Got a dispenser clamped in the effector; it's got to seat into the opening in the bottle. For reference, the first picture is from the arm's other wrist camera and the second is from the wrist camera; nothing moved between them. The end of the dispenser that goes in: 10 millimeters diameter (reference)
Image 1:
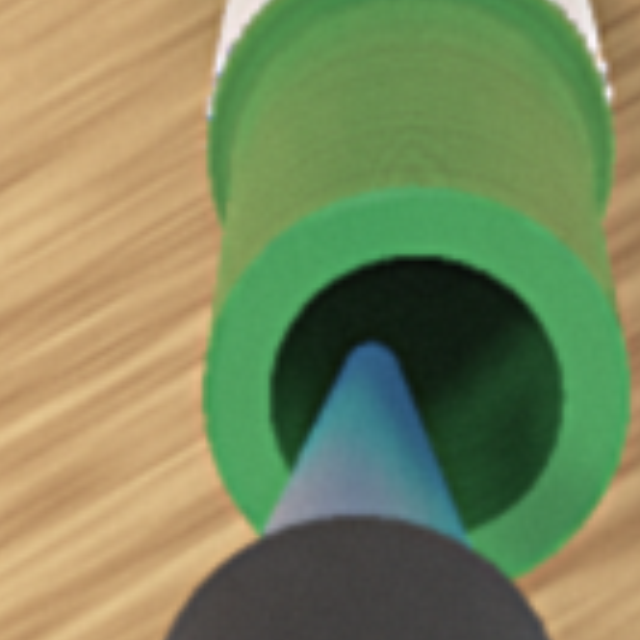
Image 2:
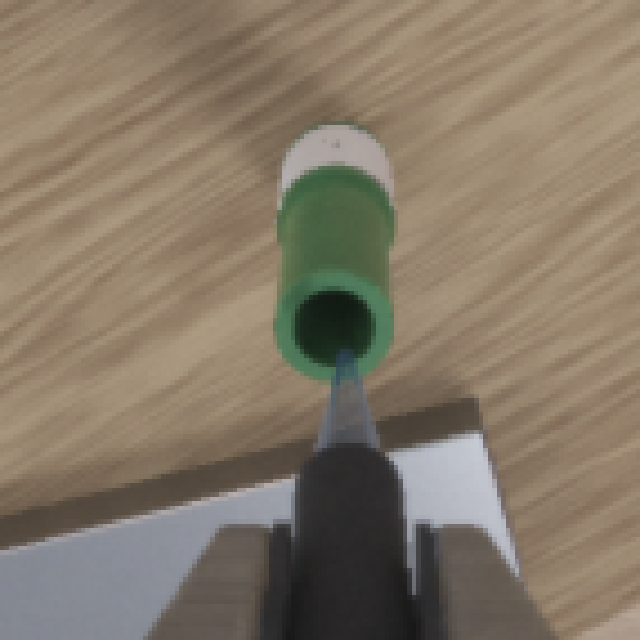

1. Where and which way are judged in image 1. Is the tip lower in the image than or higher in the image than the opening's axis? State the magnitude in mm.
Higher, 2.3 mm
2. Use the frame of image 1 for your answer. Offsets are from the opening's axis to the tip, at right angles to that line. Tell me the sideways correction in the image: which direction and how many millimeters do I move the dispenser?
Right, 1.8 mm
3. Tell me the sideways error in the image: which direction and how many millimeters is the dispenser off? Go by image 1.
Left, 1.8 mm
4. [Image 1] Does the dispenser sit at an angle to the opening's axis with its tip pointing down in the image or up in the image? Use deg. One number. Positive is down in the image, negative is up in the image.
0
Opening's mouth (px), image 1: (416, 398)
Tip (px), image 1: (371, 369)
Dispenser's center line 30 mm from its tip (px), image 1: (363, 586)
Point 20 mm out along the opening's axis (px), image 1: (419, 535)
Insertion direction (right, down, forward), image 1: [0.03, -0.18, 0.98]
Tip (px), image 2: (346, 355)
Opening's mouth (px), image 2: (334, 328)
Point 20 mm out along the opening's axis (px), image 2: (332, 381)
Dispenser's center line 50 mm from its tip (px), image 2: (349, 515)
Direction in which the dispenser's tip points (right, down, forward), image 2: [-0.01, -0.27, 0.96]
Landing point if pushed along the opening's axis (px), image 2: (346, 343)
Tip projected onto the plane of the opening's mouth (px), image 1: (371, 341)
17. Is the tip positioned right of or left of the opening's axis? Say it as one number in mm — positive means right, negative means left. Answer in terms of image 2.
1.8
